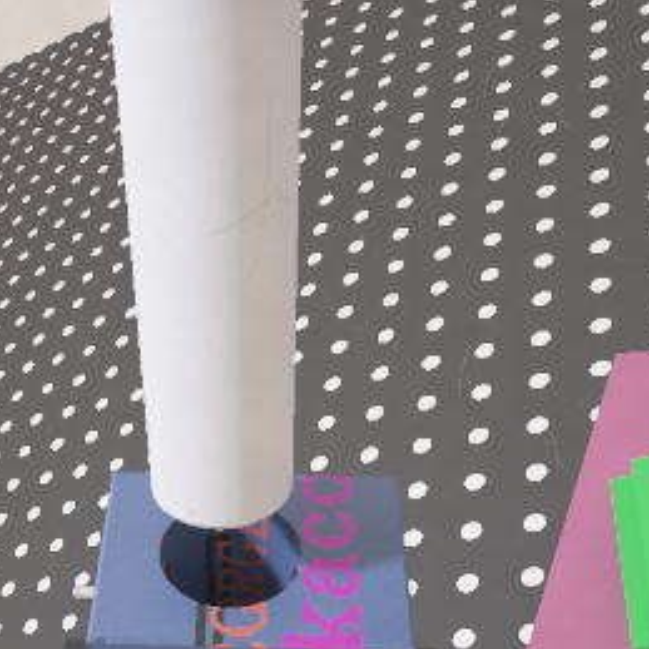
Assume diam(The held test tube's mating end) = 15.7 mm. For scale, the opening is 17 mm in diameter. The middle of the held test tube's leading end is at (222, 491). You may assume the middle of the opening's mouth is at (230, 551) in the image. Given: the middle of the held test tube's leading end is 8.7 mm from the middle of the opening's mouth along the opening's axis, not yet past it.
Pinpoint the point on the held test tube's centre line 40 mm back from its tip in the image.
(209, 116)
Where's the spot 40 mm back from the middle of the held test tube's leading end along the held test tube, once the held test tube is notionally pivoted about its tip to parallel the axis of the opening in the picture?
(219, 148)
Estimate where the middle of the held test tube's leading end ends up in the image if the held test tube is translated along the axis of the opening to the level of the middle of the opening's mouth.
(222, 542)
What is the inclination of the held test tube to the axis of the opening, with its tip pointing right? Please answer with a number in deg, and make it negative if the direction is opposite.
1
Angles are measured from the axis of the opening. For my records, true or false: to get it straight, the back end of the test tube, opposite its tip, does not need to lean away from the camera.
True
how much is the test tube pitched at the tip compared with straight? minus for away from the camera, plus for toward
+10°
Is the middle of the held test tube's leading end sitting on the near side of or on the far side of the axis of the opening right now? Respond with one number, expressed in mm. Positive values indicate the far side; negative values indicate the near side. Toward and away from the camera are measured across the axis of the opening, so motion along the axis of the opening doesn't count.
1.4
